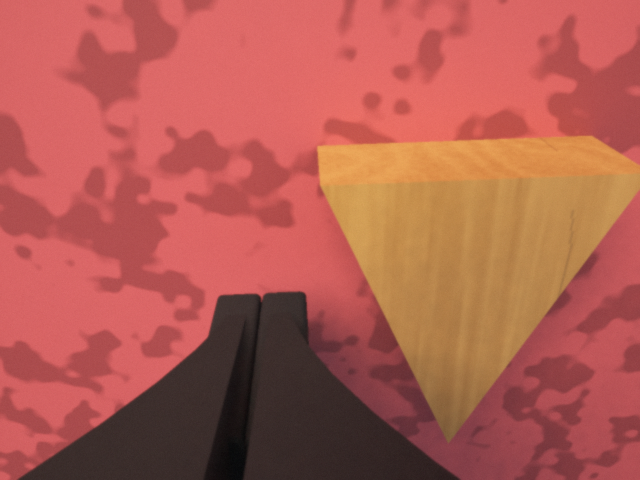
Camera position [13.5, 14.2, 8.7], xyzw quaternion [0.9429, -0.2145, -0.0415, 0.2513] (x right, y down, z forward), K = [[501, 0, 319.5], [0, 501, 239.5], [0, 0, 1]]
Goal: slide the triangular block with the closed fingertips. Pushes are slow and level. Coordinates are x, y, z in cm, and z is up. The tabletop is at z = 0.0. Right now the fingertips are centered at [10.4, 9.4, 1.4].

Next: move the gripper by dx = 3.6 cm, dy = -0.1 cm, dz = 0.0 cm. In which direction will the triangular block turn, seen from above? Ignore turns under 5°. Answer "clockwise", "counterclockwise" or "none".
clockwise

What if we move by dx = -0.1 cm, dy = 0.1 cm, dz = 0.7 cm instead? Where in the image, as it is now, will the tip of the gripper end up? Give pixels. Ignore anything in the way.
[253, 343]
